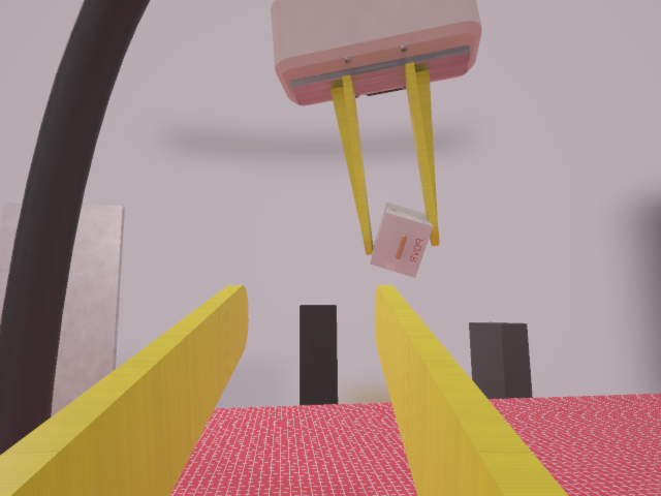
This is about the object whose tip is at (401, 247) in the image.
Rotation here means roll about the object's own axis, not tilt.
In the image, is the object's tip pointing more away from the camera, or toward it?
Toward

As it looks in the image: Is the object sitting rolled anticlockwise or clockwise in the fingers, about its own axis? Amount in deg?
Clockwise, 25°

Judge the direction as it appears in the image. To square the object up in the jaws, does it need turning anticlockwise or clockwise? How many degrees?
Anticlockwise, 25°
